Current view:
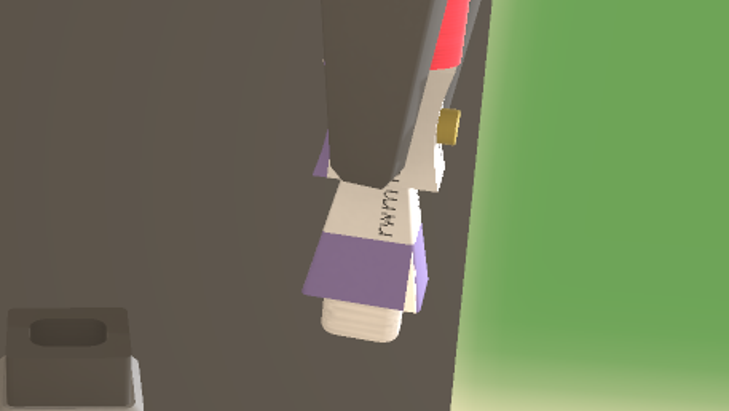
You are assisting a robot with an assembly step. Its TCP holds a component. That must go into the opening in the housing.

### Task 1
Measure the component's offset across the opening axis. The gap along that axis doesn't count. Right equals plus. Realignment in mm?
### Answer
-32.4 mm
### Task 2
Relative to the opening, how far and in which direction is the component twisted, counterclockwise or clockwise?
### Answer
It's twisted 21° clockwise.
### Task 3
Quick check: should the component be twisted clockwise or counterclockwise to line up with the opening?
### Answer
counterclockwise
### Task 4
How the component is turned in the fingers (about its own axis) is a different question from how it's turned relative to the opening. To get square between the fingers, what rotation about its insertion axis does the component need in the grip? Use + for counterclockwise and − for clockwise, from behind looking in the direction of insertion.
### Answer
-12°
